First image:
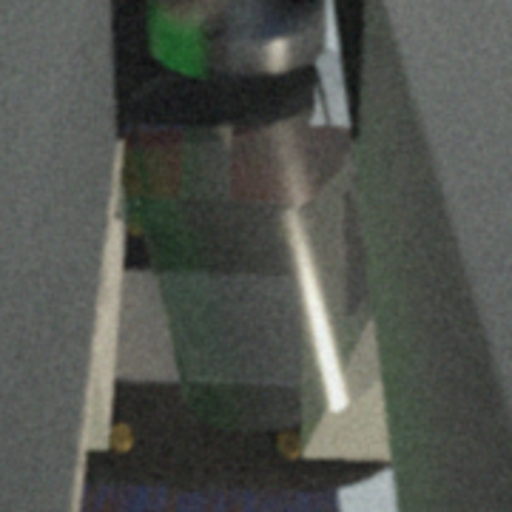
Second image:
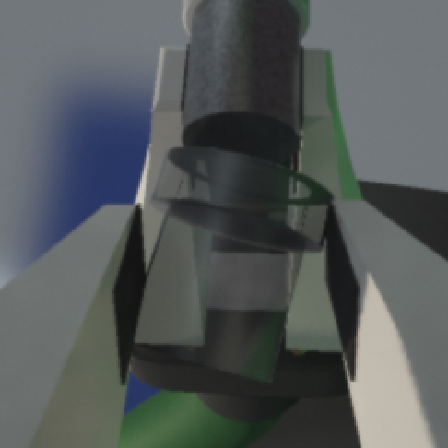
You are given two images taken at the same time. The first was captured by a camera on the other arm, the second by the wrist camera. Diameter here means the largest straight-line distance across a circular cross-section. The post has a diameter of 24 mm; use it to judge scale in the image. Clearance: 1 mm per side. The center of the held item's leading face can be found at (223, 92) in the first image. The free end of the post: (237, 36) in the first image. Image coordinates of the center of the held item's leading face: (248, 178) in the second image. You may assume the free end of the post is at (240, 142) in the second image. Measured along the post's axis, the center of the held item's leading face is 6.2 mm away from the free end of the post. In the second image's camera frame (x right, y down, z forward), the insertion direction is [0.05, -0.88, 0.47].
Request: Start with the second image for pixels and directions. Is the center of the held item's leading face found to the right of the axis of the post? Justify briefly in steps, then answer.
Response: Leading end at (248, 178), post at (240, 142)
Gap along the axis ≈ 6.2 mm
Pushed straight on, it lands at (249, 150)
Its miss has a component of 9.9 px right
Scale that way ≈ 4.9 px/mm
Offset = 9.9 / 4.9 = 2.0 mm
=> yes
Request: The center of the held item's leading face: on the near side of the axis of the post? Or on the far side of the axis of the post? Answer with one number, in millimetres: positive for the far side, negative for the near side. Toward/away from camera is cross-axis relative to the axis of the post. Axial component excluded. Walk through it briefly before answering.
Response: Leading end at (248, 178), post at (240, 142)
Gap along the axis ≈ 6.2 mm
Pushed straight on, it lands at (249, 150)
Its miss has a component of 8.1 px to the far side
Scale that way ≈ 2.37 px/mm
Offset = 8.1 / 2.37 = 3.4 mm
=> 3.4
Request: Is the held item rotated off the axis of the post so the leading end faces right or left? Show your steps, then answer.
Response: Leading end at (248, 178)
30 mm back along its center line: (208, 324)
If it were straight, that would be at (243, 324)
The difference has a component of 35.2 px left
At about 5.32 px/mm, that's 35.2 / 5.32 = 6.6 mm
Its tail end leans asin(6.6 / 30) = 13° that way, so its leading end points right
=> right
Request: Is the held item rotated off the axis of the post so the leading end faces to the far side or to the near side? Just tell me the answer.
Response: near side
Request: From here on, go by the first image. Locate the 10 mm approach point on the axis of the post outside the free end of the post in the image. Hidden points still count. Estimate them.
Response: (237, 103)
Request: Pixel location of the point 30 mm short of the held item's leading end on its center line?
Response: (275, 311)
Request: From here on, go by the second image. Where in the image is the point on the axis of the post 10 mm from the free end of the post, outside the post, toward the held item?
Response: (238, 186)
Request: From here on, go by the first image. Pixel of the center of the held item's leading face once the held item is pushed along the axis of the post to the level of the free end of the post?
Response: (223, 48)
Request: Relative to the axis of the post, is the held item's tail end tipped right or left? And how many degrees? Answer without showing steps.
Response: right, 13 degrees
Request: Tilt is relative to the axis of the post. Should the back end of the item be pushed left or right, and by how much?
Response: Left, 13°
